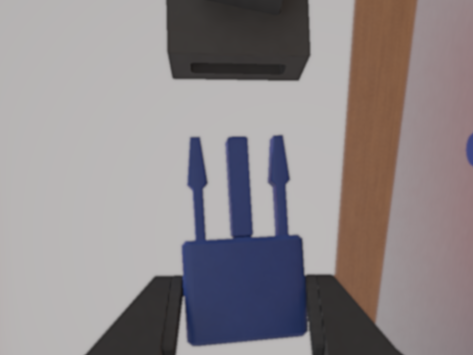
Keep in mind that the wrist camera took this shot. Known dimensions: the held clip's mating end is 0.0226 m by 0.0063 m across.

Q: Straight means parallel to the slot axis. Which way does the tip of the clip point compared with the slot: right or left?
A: Left
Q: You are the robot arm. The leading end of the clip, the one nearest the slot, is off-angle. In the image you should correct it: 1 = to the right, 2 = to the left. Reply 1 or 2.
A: 1
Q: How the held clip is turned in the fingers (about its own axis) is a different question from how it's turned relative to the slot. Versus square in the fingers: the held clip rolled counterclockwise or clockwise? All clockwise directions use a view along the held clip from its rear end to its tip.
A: Clockwise
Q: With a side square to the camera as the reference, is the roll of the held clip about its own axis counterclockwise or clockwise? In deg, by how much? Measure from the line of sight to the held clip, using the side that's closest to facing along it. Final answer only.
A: Clockwise, 6°
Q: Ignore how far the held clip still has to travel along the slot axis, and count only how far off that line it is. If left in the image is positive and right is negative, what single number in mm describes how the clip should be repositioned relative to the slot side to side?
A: -1.0 mm
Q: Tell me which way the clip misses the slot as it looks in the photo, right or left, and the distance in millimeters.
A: Left, 1.0 millimeters
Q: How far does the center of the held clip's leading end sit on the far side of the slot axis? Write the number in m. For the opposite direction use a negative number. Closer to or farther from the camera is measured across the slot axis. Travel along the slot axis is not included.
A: -0.0119
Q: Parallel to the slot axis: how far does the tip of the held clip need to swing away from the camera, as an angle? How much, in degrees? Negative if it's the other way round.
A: +4
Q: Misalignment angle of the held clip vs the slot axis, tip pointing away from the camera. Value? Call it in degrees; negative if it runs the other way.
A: -4
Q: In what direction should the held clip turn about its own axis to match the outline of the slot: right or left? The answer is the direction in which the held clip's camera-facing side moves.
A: Left
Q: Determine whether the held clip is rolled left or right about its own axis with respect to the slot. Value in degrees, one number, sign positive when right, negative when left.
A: +3
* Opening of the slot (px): (238, 68)
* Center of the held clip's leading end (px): (236, 138)
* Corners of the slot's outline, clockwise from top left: (190, 62), (287, 64), (283, 74), (191, 73)
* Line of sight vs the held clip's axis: 80°
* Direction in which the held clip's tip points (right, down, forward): [-0.06, -1.00, 0.00]
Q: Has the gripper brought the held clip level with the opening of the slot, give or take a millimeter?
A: No
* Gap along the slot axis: 0.0203 m
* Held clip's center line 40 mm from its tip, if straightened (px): (241, 320)
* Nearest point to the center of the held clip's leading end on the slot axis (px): (240, 150)
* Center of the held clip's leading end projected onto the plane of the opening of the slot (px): (233, 48)
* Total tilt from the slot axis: 4°
